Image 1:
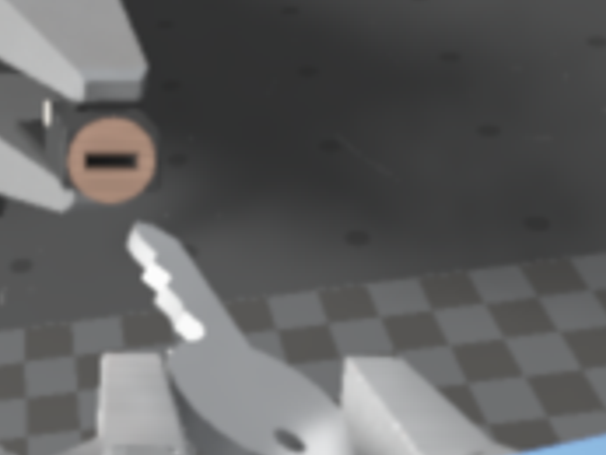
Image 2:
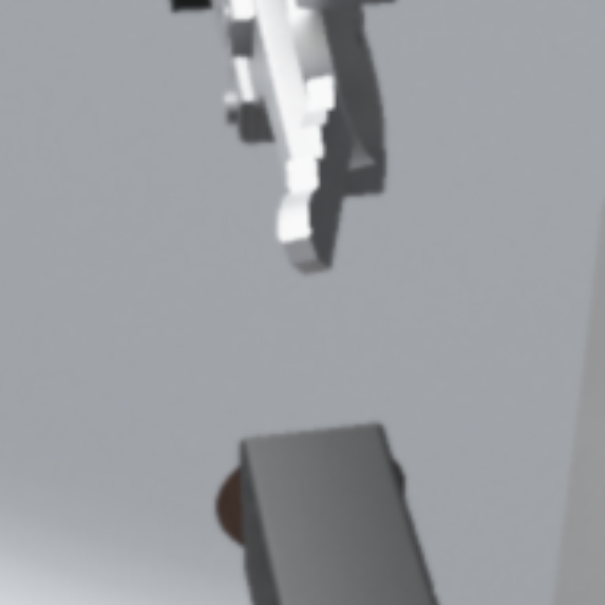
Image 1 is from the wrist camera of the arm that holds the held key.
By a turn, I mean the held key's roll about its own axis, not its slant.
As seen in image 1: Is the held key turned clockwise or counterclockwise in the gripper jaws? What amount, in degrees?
21.0° clockwise
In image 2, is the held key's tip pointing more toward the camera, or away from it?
Toward
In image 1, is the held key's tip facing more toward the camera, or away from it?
Away
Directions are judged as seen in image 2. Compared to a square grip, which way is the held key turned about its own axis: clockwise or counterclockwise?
Counterclockwise
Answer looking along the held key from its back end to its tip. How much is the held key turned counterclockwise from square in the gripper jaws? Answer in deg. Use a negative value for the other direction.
-21.0
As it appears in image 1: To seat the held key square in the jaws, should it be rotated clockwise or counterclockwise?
Counterclockwise
